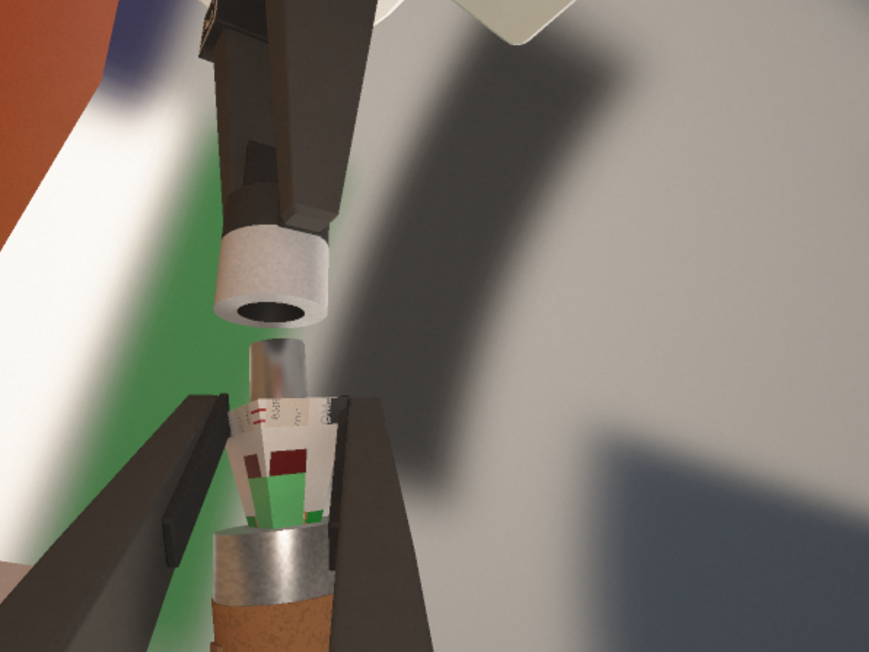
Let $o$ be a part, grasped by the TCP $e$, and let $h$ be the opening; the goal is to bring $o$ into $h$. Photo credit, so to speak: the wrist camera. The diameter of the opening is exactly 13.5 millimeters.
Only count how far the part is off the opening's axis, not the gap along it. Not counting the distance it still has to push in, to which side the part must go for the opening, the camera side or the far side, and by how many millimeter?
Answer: To the camera side, 11.6 mm.
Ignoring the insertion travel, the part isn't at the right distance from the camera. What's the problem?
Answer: It's too far from the camera.
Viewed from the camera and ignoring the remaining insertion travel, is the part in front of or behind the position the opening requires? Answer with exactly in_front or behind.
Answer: behind
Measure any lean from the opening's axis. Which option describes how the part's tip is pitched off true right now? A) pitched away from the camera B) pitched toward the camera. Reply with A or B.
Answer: B
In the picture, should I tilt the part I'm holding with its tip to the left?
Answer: No
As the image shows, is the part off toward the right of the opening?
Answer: Yes
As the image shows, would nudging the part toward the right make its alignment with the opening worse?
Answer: Yes
